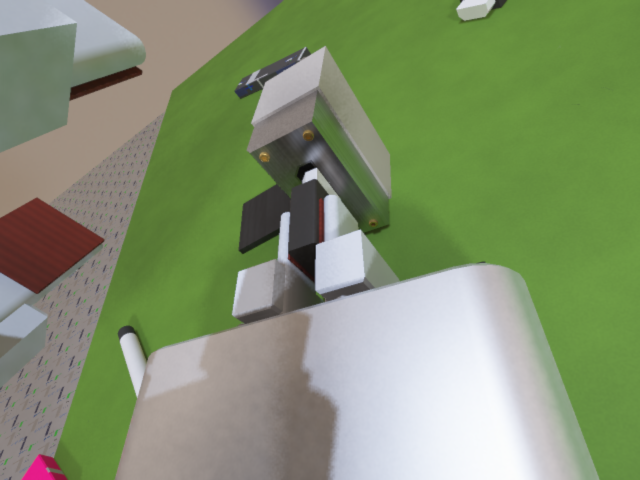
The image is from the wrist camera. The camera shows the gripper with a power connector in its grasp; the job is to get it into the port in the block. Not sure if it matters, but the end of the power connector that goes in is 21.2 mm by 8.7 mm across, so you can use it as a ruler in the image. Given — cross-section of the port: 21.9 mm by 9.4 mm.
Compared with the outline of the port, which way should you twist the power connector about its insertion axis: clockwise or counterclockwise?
Twist it counterclockwise.
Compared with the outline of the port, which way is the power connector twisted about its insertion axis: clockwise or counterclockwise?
It's twisted clockwise.
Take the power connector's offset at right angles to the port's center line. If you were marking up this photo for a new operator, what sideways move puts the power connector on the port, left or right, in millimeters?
Left, 2.3 mm
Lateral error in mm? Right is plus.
2.3 mm
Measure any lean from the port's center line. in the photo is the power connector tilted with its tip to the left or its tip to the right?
left
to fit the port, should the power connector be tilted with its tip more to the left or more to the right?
right
